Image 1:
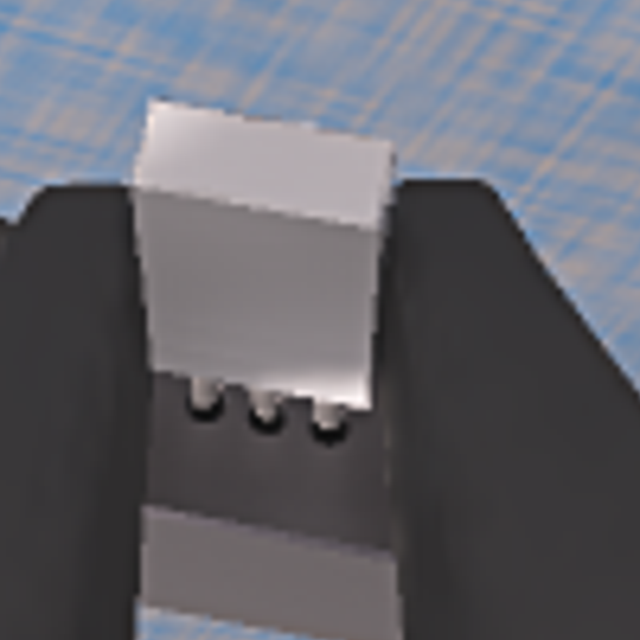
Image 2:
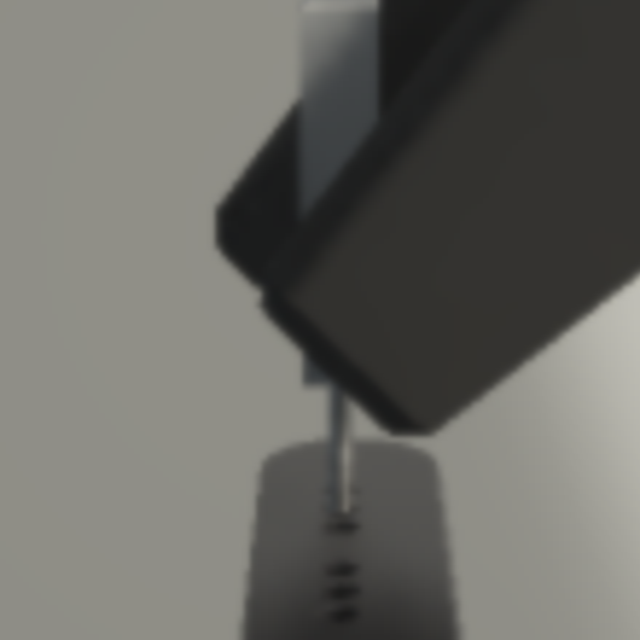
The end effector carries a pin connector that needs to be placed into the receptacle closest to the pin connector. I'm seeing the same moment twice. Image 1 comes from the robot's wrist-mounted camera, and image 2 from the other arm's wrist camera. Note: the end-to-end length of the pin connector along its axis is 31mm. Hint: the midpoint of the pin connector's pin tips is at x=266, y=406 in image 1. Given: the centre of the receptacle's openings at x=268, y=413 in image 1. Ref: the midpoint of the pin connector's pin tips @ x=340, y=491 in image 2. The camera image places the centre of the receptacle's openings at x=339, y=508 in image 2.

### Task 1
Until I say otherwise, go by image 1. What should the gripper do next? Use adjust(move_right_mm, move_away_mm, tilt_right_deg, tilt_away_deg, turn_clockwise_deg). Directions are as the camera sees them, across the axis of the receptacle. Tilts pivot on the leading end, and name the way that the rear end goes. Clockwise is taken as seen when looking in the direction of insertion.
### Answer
adjust(0.1, 0.0, 0, 0, 0)
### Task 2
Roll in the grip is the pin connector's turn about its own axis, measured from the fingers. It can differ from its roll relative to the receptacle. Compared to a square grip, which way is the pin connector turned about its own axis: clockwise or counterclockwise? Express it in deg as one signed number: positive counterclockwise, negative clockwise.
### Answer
-11.6
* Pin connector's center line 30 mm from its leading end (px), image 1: x=265, y=168
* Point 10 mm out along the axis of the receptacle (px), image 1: x=267, y=344
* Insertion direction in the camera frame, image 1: [-0.01, 0.57, 0.82]
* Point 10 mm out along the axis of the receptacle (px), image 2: x=339, y=352
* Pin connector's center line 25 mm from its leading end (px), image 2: x=340, y=91
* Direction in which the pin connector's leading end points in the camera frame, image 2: [0.00, 0.98, 0.21]
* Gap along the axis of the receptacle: 1.2 mm
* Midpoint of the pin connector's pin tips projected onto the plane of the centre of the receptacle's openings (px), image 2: x=340, y=508
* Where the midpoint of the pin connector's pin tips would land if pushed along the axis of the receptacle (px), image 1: x=266, y=414
